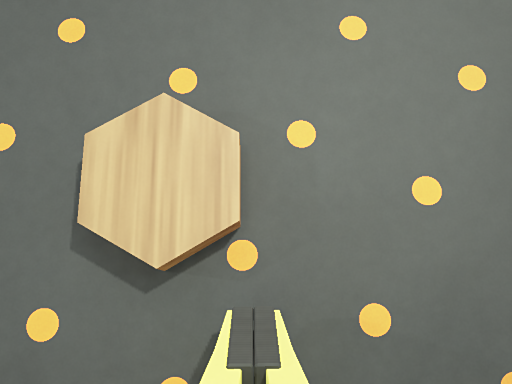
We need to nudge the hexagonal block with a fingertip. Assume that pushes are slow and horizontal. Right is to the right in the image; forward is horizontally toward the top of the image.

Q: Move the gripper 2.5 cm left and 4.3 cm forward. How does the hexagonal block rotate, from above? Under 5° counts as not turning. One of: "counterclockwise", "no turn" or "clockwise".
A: no turn

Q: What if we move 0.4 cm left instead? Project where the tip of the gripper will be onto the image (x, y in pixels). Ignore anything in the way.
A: (242, 341)
